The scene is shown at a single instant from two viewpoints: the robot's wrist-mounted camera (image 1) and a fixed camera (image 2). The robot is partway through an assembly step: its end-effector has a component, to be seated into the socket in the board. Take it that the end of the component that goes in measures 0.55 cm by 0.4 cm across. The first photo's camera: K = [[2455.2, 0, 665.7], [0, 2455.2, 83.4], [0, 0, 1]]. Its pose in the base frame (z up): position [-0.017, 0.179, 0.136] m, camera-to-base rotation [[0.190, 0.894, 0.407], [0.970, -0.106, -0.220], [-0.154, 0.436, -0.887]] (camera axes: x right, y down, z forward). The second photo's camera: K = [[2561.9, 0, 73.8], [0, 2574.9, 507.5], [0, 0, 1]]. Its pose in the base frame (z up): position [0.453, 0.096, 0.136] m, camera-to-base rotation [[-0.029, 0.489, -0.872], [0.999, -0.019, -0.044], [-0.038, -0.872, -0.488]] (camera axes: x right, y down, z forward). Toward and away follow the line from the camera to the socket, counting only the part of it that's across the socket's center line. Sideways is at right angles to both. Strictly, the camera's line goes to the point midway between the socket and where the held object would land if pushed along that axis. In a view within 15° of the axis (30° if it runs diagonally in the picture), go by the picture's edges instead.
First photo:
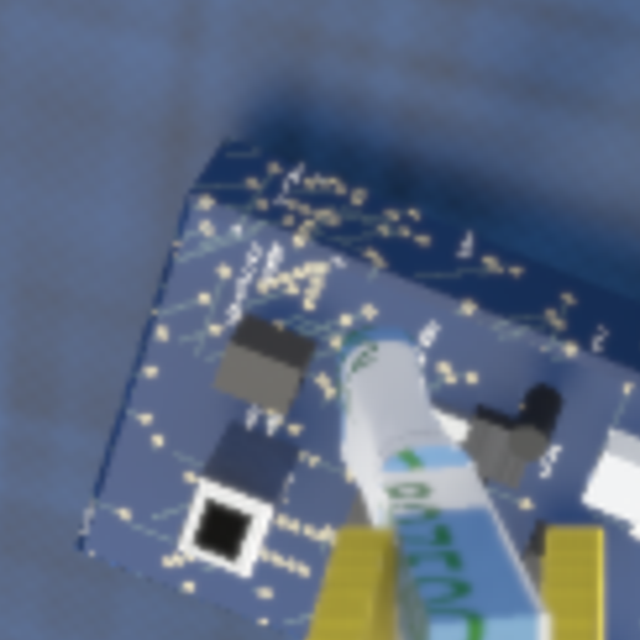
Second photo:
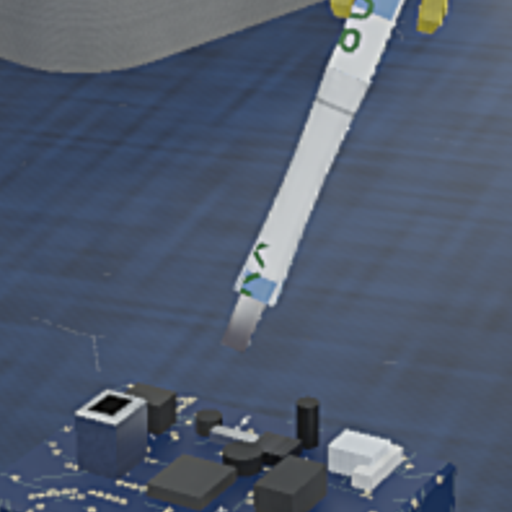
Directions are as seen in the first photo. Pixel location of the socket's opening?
[221, 530]
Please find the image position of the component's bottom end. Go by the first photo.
[370, 374]
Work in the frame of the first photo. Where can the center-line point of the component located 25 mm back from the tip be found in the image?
[399, 453]
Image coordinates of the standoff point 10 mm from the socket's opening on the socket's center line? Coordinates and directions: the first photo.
[186, 597]
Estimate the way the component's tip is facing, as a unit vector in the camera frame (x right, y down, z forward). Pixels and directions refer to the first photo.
[-0.21, -0.13, 0.97]
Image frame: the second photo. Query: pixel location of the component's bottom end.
[233, 346]
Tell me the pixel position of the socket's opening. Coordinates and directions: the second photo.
[110, 404]
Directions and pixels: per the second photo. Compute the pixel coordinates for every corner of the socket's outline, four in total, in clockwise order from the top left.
[86, 409], [108, 393], [134, 400], [112, 416]
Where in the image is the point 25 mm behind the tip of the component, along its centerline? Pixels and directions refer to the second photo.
[296, 198]
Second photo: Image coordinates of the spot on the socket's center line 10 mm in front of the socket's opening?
[108, 345]
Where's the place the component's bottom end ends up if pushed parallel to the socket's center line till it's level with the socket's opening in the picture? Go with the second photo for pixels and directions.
[233, 355]
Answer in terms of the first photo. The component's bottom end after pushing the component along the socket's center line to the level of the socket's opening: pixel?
[374, 365]
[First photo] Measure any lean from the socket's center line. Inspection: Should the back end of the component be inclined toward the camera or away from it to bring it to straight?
The back end should be inclined 26.0° away from the camera.
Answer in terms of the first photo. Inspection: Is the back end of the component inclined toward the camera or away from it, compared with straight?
The back end is inclined 26.0° toward the camera.
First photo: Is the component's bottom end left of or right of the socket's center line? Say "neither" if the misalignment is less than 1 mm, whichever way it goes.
right
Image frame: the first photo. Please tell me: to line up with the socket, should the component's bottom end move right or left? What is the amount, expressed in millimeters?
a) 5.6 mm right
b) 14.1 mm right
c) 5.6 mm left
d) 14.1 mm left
c
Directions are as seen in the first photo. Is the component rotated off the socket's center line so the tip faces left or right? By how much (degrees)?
10.3° left
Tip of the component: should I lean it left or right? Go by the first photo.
Right.
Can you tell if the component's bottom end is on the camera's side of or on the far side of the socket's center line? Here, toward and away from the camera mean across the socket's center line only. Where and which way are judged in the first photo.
camera's side
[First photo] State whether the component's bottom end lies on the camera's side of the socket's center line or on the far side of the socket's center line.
camera's side
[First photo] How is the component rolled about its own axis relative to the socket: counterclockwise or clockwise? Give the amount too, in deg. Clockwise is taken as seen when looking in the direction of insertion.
21.1° counterclockwise
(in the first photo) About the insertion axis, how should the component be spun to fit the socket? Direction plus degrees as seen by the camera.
CW 21.1°
